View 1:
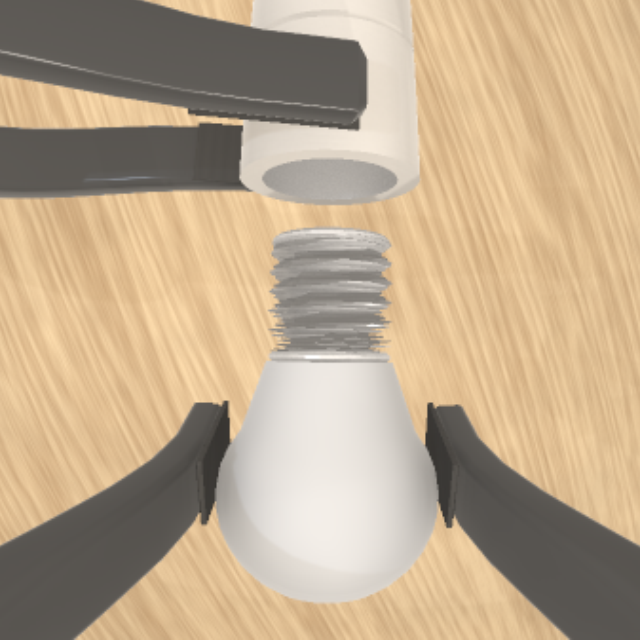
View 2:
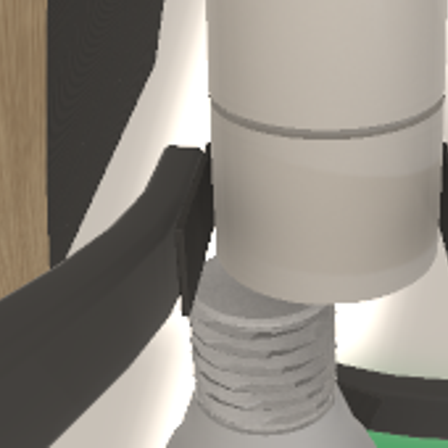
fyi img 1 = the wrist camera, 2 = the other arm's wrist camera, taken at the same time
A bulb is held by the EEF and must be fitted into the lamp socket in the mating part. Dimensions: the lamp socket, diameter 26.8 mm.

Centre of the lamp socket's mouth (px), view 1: (329, 181)
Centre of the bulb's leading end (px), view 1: (331, 239)
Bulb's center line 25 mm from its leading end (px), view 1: (329, 357)
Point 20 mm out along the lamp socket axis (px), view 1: (328, 281)
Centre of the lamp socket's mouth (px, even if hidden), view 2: (326, 243)
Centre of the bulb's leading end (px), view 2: (260, 280)
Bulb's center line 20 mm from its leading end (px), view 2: (264, 366)
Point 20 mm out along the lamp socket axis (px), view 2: (327, 337)
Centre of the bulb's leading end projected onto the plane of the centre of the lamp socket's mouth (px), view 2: (258, 234)
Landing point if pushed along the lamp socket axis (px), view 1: (331, 197)
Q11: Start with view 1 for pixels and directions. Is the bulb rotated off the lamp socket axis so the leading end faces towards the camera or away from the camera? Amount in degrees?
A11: 0.3° away
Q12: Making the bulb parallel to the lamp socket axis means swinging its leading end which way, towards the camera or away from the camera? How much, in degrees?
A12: 0.3° towards
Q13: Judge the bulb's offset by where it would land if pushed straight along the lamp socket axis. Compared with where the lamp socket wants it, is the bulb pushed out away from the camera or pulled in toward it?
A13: Pushed out
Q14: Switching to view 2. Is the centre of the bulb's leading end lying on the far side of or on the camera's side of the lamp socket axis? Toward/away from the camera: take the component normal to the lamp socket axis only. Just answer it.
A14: Far side
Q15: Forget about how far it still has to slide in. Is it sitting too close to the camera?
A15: No
